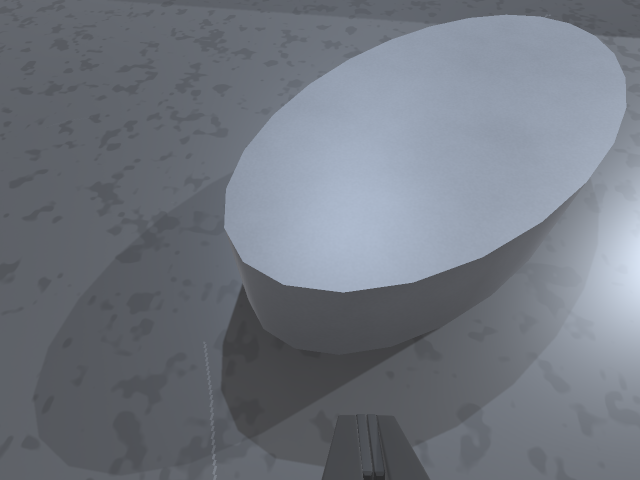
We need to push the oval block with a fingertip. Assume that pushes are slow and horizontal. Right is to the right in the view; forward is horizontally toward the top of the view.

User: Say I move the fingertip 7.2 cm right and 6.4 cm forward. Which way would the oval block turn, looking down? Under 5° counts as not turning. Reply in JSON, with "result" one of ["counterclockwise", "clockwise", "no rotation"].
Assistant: {"result": "no rotation"}
